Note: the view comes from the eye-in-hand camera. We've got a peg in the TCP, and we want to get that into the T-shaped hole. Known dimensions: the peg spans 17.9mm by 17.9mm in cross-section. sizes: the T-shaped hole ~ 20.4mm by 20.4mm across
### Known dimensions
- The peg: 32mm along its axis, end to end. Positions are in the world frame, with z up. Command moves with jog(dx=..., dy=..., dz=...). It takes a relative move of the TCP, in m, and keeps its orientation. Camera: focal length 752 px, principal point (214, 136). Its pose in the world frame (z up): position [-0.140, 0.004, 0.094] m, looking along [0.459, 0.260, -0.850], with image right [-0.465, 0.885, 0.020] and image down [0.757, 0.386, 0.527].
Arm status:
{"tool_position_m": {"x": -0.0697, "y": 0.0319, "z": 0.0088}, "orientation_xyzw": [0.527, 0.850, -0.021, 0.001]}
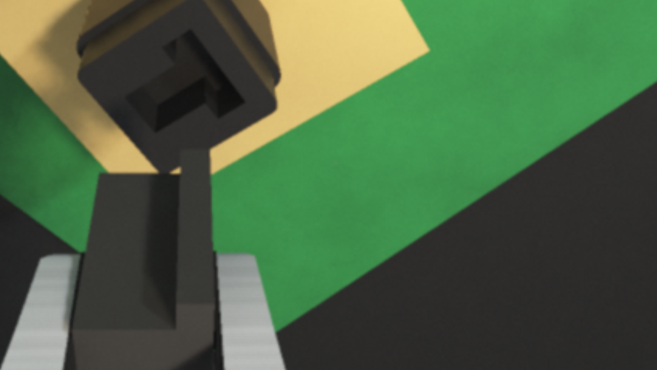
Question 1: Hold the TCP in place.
jog(dx=0.0000, dy=0.0000, dz=0.0000)

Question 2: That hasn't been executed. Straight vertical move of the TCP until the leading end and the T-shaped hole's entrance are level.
jog(dx=0.0000, dy=0.0000, dz=-0.0381)
